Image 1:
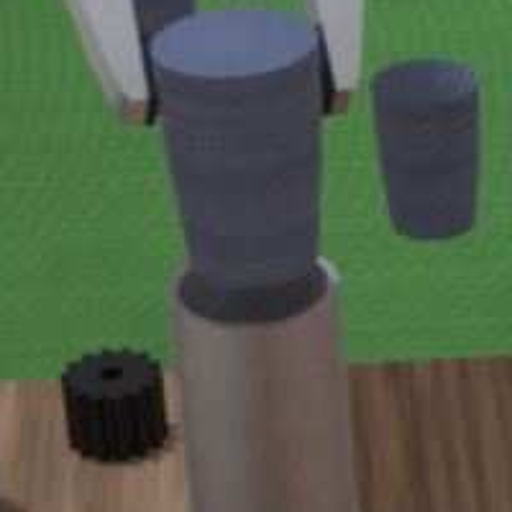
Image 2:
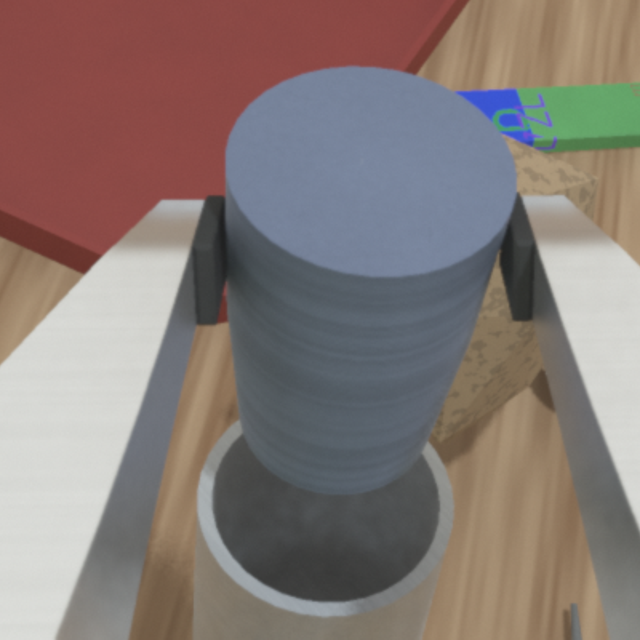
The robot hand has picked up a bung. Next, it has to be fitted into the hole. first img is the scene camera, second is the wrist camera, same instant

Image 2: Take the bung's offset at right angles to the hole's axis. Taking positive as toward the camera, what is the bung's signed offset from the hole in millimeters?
-6.6 mm
